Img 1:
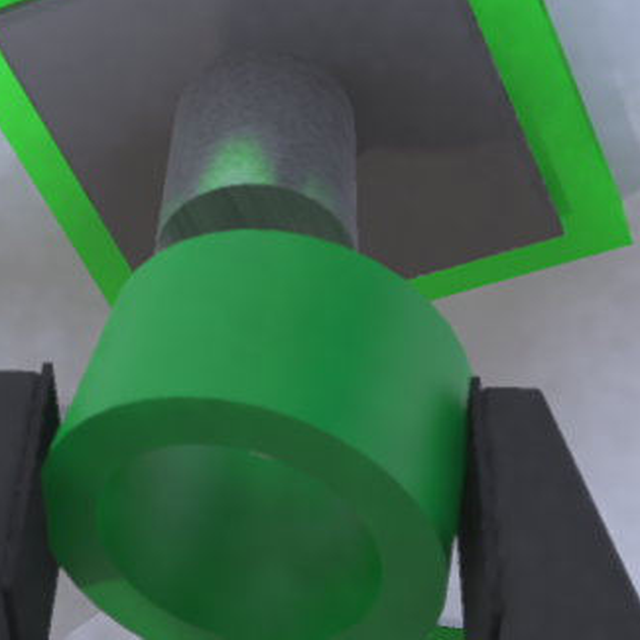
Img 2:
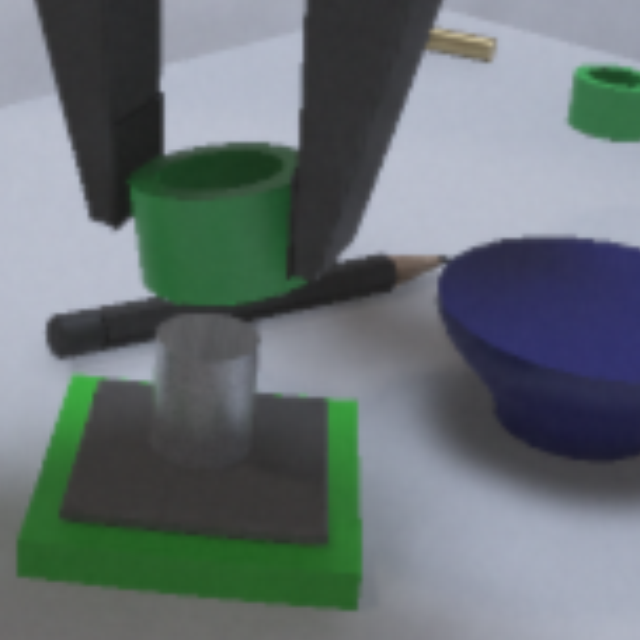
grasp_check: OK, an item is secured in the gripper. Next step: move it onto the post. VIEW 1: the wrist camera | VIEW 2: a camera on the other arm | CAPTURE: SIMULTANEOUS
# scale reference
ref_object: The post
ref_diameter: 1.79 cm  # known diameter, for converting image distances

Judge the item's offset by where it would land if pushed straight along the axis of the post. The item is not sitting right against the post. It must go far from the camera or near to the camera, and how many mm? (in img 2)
Far from the camera, by 1 mm.

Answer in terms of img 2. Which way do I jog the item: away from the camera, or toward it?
away

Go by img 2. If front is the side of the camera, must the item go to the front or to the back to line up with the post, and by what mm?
To the back, 1 mm.

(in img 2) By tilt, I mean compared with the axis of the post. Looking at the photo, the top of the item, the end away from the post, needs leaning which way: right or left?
right

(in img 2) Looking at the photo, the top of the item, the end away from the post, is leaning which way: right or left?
left

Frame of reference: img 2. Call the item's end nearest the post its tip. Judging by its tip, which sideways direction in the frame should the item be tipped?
Left

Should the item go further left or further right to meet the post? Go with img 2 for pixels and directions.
left

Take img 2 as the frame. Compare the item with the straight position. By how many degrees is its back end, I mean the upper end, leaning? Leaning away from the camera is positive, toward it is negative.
+3°

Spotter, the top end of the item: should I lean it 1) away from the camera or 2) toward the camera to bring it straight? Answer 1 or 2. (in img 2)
2

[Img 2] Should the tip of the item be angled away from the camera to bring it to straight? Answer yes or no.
yes
